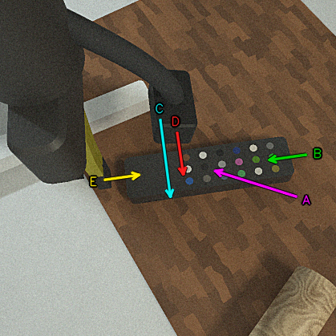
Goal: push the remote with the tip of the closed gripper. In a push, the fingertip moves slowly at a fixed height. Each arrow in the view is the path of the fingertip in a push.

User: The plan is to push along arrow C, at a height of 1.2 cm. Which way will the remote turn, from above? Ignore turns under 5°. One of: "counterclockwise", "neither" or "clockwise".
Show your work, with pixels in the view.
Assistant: The push goes from (160, 119) to (170, 196).
In the view, it goes mostly down.
The center of mass is at (209, 169).
The push's line passes left of the center of mass.
Pushing down, left of the center of mass, turns it counterclockwise.
Answer: counterclockwise
